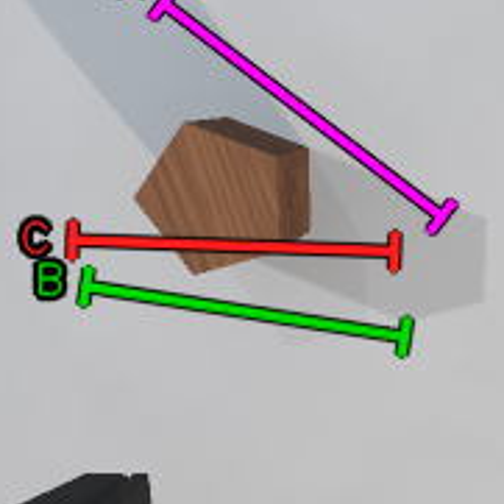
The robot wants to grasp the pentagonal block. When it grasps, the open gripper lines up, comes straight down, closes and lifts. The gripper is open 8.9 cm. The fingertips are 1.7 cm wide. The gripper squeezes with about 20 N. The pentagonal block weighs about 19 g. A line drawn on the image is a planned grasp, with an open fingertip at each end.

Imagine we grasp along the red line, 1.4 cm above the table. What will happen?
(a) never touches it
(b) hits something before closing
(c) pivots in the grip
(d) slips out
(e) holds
e
